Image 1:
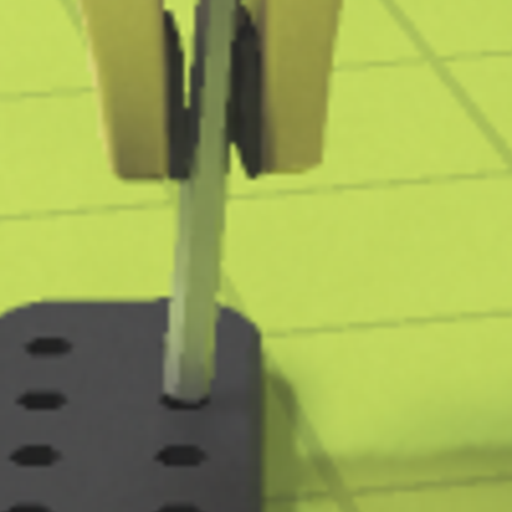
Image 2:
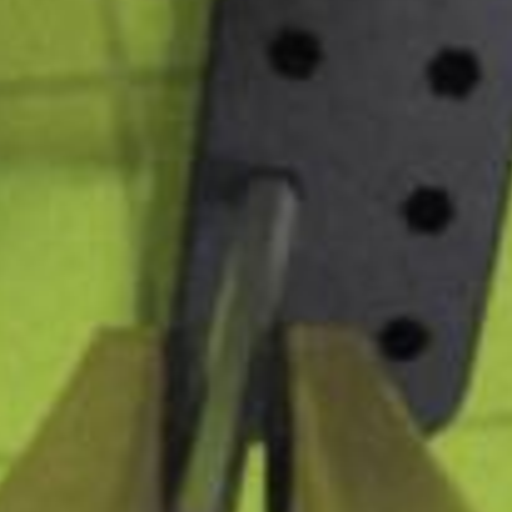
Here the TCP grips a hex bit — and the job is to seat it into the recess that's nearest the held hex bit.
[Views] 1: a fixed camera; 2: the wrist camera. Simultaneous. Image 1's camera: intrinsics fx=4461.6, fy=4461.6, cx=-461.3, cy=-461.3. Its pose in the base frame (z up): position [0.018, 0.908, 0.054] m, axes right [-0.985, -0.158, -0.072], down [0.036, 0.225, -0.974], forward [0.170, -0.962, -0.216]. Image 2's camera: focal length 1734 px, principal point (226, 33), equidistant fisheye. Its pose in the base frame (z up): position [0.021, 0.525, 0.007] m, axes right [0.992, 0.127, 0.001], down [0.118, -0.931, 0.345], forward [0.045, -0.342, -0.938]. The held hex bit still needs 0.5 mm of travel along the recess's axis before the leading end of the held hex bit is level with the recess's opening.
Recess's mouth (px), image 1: (184, 399)
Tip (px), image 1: (185, 395)
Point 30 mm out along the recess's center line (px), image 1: (172, 137)
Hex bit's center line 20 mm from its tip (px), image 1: (201, 215)
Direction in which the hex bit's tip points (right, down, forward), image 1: [-0.07, 0.99, 0.12]
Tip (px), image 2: (271, 196)
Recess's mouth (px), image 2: (273, 193)
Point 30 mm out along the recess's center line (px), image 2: (283, 353)
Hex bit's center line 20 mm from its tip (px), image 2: (246, 315)
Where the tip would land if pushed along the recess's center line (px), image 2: (271, 194)
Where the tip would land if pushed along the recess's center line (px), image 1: (186, 399)
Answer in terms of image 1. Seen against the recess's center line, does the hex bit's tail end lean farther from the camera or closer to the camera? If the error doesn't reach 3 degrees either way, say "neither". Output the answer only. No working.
Farther
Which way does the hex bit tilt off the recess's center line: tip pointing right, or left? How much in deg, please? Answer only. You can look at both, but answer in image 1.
7.2 degrees left
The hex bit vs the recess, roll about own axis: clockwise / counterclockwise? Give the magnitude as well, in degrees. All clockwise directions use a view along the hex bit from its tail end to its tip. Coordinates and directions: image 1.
7.3 degrees counterclockwise
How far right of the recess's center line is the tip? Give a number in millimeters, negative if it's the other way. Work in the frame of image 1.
0
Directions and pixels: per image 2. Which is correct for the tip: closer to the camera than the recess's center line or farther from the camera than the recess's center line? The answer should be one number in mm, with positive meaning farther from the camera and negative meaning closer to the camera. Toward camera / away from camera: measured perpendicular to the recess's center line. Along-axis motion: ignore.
0
